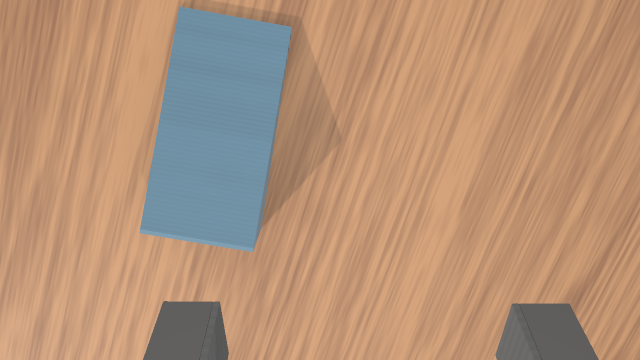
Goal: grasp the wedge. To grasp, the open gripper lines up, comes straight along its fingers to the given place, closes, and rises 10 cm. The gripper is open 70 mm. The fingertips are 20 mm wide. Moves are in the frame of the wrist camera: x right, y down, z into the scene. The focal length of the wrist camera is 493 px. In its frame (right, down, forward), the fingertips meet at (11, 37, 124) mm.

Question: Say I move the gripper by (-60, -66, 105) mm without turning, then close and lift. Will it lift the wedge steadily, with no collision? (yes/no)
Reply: yes

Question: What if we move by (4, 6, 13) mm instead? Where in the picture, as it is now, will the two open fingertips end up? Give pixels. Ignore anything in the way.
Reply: (247, 335) and (499, 337)

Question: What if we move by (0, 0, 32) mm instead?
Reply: (244, 297) and (465, 299)

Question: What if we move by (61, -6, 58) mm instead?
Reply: (421, 265) and (611, 266)

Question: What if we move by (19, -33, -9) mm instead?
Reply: (298, 199) and (599, 200)

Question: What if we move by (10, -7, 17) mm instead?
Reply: (270, 286) and (515, 288)

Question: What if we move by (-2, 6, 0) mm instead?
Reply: (217, 352) and (495, 354)
